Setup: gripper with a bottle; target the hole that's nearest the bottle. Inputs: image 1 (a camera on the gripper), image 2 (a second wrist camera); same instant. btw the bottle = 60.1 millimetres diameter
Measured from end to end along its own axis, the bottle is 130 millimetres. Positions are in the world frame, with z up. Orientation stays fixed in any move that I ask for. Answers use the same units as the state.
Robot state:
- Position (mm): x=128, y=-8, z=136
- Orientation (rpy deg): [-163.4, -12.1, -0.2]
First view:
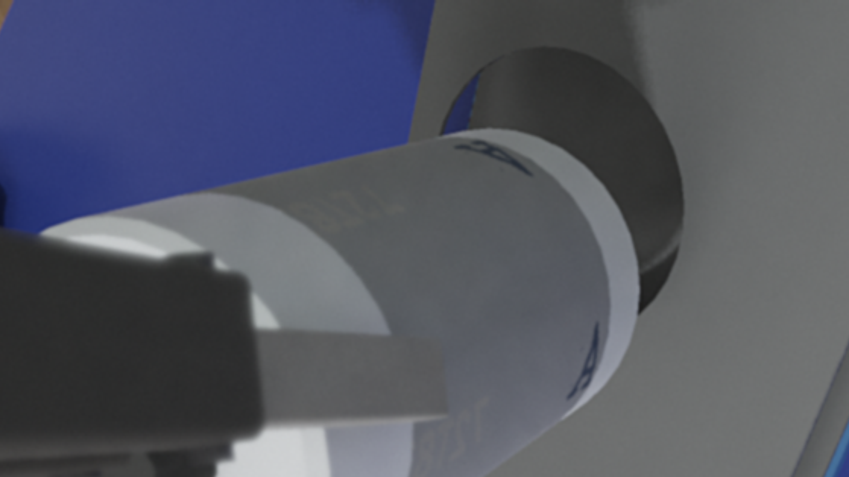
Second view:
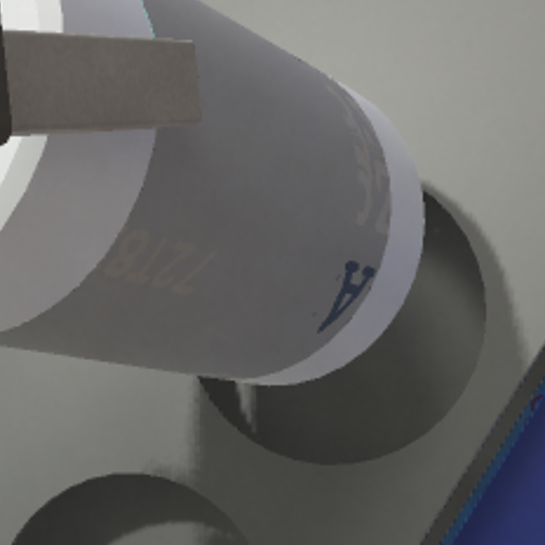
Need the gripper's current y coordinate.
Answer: -8
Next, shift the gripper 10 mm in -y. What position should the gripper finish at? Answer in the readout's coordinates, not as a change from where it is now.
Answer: x=128, y=-18, z=136
